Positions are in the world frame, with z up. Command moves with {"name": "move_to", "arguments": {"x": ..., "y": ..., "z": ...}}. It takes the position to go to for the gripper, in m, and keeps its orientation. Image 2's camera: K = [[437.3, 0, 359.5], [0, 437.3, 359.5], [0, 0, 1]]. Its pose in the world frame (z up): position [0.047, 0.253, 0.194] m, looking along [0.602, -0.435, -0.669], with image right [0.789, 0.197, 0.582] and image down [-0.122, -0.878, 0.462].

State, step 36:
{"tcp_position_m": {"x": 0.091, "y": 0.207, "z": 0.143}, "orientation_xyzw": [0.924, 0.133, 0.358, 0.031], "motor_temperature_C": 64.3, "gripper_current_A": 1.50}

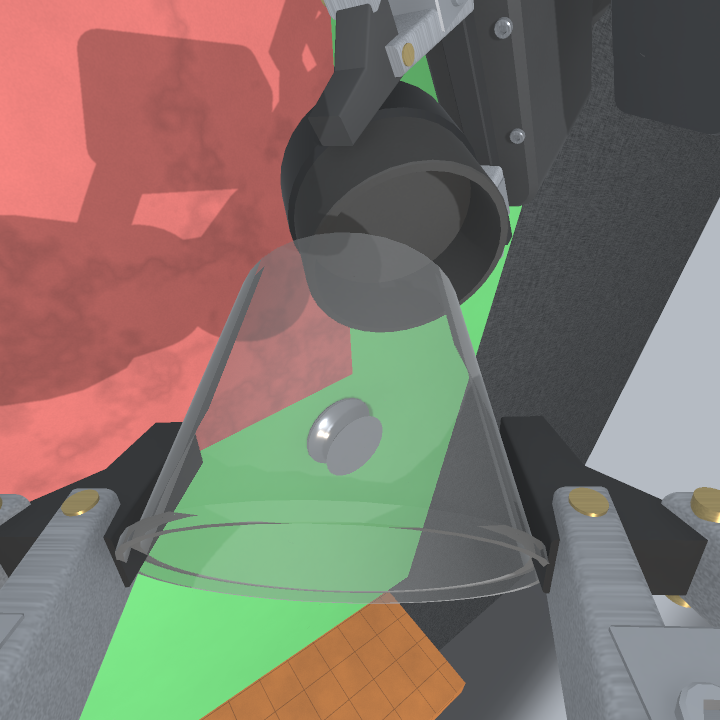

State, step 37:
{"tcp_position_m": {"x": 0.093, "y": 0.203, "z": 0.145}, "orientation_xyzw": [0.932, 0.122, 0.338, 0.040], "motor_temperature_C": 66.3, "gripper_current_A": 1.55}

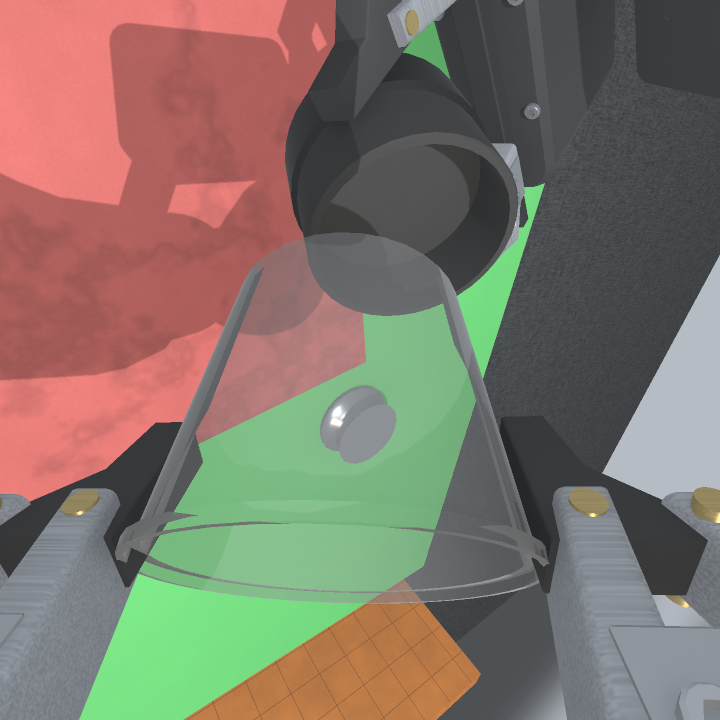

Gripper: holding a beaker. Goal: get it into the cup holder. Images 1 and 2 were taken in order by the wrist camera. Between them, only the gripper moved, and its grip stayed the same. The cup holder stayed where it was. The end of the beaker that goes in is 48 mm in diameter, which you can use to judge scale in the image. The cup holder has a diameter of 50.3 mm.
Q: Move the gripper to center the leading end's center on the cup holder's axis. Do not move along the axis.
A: {"name": "move_to", "arguments": {"x": 0.110, "y": 0.210, "z": 0.154}}
